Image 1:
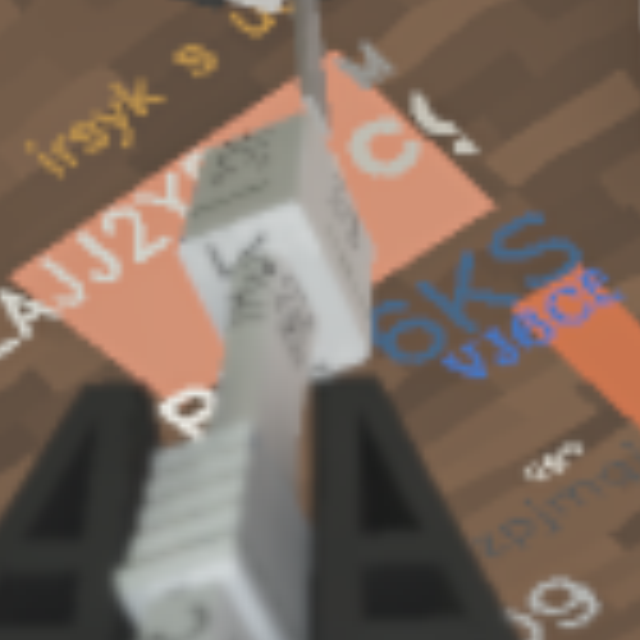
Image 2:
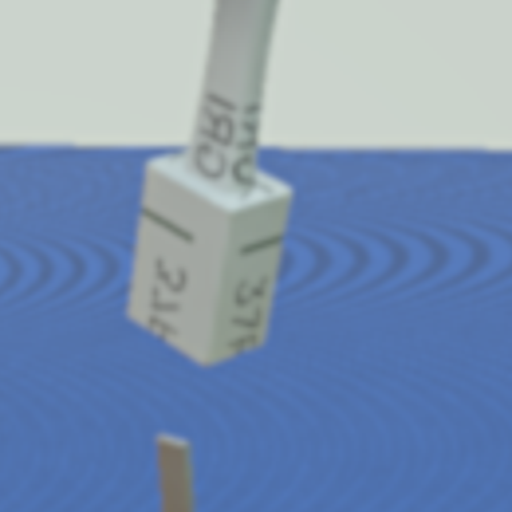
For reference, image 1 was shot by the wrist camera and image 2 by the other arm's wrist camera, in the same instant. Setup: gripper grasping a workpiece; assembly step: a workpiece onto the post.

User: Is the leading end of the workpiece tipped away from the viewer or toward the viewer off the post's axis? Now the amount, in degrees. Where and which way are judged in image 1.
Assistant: 18° away
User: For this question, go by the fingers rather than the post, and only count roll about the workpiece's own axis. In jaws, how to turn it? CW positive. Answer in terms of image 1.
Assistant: +20°
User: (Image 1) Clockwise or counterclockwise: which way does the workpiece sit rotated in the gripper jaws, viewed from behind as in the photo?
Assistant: Counterclockwise
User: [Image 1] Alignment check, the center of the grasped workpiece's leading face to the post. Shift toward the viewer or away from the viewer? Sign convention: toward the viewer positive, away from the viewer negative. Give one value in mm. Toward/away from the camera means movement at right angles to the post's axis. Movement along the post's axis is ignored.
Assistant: -2.2
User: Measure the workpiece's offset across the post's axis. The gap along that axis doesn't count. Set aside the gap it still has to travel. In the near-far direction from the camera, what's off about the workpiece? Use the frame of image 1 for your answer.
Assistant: It's too near the camera.
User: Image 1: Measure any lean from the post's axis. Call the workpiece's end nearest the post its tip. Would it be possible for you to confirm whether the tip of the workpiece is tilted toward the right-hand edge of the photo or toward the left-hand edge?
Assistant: It is tilted toward the right-hand edge.
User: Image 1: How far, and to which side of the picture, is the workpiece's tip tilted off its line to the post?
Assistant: 5° to the right
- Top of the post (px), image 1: (316, 117)
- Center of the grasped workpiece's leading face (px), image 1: (289, 200)
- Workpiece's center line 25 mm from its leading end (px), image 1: (269, 335)
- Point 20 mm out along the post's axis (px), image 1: (331, 267)
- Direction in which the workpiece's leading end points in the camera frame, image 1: [-0.02, -0.28, 0.96]
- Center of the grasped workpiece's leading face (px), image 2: (195, 330)
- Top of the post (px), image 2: (173, 440)
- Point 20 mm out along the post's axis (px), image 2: (160, 279)
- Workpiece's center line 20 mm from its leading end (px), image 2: (219, 173)
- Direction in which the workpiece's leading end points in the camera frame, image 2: [-0.06, 0.80, 0.60]
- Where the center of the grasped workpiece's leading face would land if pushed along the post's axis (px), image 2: (202, 440)
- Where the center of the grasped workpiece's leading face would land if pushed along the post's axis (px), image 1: (281, 101)
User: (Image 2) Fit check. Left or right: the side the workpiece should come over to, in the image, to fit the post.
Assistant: Left
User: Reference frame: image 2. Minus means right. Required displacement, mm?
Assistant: 3.5 mm
